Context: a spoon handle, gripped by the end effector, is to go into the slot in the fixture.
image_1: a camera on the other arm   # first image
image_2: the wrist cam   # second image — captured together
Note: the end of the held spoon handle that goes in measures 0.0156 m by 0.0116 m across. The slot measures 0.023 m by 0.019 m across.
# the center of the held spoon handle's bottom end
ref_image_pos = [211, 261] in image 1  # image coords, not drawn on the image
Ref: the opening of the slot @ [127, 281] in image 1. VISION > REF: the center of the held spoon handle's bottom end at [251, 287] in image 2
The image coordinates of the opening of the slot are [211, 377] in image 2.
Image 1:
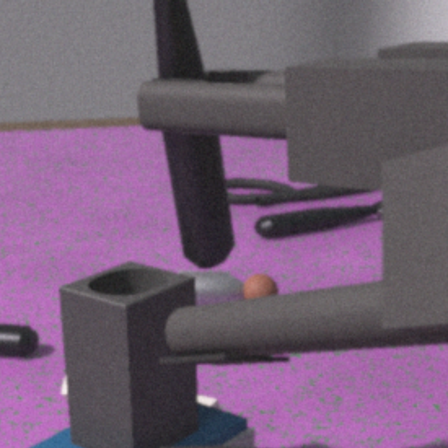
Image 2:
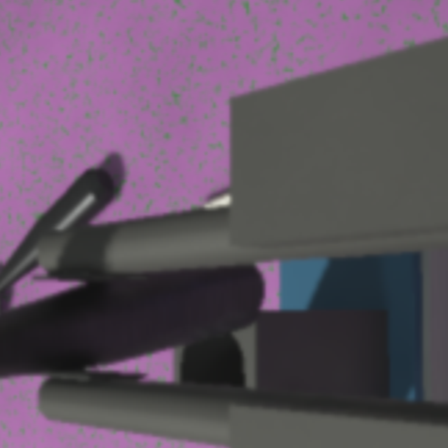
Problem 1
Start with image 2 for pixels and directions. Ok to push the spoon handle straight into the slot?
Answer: No. Tilt the spoon handle's rear end 10° up in the image, pivoting on its leading end. Twist it 10° counterclockwise, as seen from its rear end. Move the spoon handle 0.0184 m down in the image and 0.0148 m away from the camera. Then guide it straight in.

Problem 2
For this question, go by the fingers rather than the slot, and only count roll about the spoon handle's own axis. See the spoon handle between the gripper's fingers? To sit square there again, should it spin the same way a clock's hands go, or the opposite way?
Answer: It should spin the opposite way to a clock's hands, by 9°.

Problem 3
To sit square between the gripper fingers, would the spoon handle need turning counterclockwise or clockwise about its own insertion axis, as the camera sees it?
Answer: Counterclockwise
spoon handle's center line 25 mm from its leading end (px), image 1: [197, 176]
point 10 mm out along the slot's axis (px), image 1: [126, 246]
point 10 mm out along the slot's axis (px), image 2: [178, 379]
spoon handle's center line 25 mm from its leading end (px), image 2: [160, 308]
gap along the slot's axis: 0.0036 m
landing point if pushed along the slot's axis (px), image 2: [263, 287]
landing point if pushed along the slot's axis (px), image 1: [211, 274]
